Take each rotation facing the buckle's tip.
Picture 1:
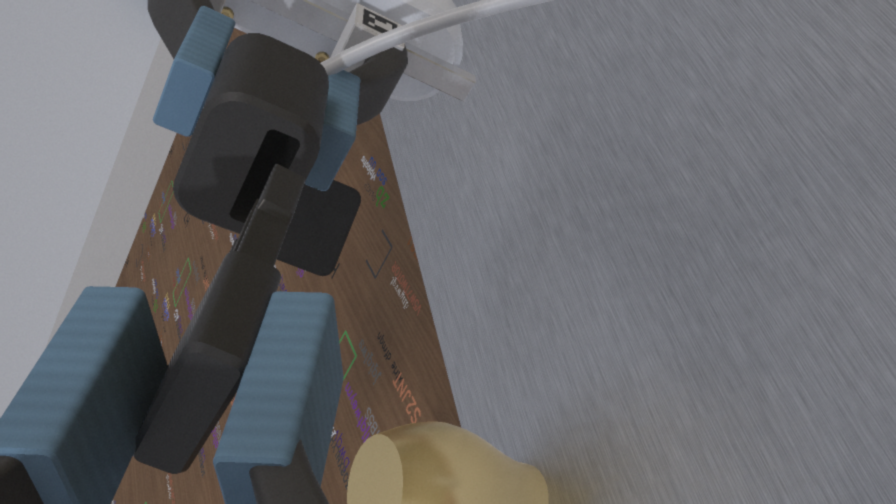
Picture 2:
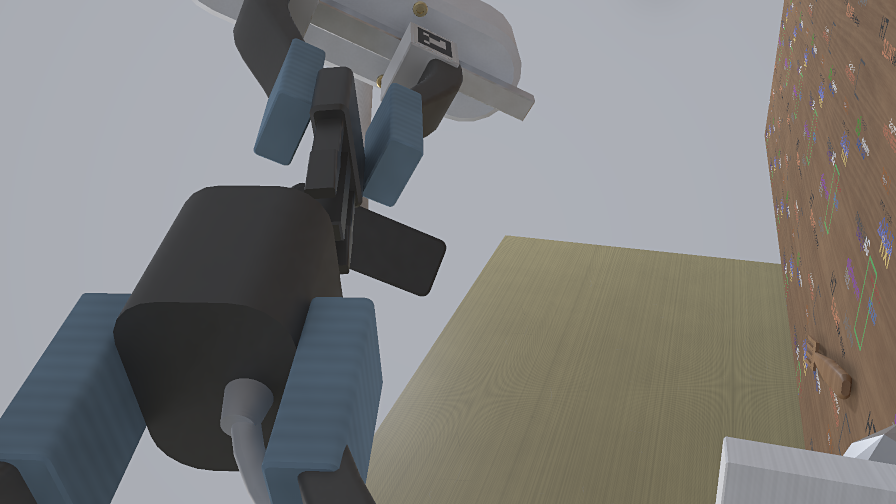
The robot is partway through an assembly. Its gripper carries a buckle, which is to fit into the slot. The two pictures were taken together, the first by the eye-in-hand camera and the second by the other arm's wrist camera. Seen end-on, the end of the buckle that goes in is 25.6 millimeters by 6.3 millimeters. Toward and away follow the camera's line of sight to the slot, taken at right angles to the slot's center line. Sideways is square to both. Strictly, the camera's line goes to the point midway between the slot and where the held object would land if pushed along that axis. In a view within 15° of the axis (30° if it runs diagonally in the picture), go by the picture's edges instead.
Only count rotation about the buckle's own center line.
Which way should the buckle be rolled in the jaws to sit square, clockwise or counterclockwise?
Clockwise

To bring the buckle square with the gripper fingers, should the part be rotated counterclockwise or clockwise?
Clockwise
